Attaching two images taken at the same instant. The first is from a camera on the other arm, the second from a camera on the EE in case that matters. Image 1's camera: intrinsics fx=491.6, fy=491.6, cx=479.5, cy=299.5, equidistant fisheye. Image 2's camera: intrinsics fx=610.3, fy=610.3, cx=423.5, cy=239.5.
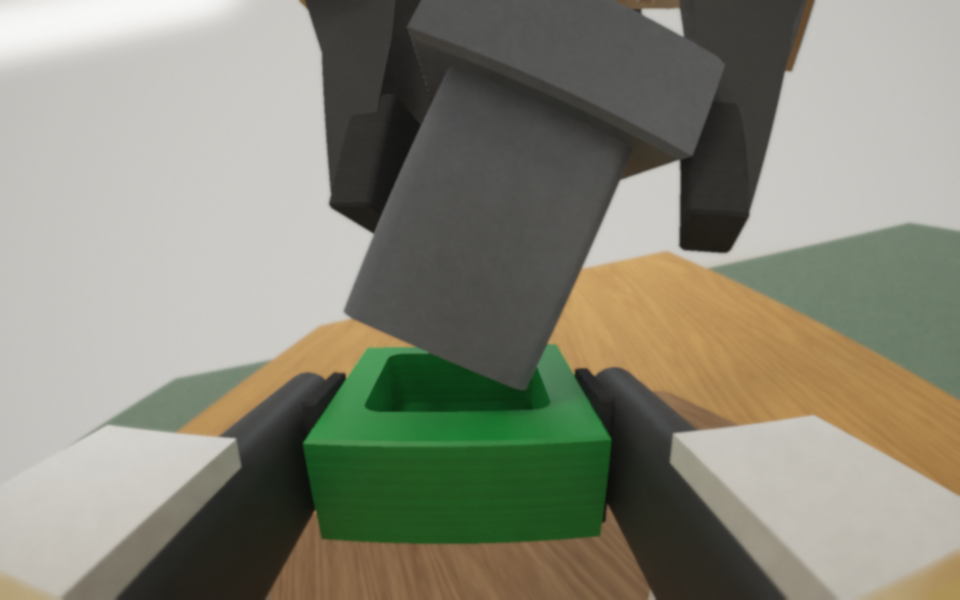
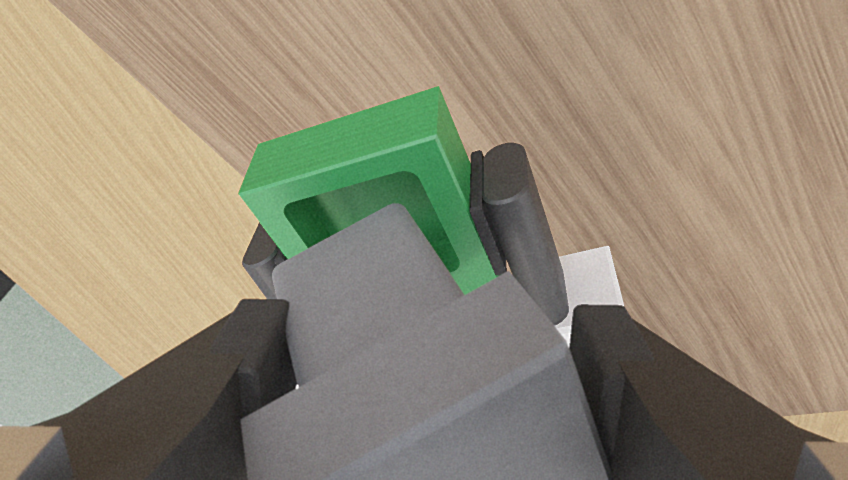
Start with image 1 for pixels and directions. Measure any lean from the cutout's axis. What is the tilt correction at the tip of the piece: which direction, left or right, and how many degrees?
Right, 25°

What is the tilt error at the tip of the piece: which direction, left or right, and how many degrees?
Left, 25°

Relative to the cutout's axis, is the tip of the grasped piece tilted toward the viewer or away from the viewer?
toward

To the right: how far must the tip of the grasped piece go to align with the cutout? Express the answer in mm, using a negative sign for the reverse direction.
3

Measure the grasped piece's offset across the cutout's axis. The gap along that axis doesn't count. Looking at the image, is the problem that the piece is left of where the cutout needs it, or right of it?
It's left of it.

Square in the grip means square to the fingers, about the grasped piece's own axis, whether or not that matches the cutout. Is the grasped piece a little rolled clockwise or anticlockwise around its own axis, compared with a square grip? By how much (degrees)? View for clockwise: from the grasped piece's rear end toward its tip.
anticlockwise, 22°

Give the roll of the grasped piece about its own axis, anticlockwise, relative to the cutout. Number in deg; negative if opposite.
-1

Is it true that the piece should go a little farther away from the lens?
Yes

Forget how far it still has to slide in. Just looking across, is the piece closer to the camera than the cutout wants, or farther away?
closer
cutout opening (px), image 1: (458, 377)
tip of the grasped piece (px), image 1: (440, 333)
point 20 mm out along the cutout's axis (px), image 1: (455, 255)
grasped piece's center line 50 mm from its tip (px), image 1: (569, 42)
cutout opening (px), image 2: (374, 239)
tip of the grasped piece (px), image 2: (365, 286)
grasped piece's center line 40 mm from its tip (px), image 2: (441, 452)
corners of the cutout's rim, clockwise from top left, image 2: (277, 206), (413, 167), (463, 269), (342, 297)
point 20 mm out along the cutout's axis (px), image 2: (362, 321)
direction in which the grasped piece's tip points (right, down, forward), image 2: [-0.33, -0.49, 0.80]
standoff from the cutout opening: 9 mm
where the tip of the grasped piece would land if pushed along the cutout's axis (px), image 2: (370, 253)
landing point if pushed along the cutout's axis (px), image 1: (442, 385)

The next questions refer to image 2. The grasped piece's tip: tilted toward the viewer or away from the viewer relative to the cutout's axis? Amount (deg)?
away, 16°

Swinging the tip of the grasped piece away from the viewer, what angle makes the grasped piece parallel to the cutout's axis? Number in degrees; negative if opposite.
-16
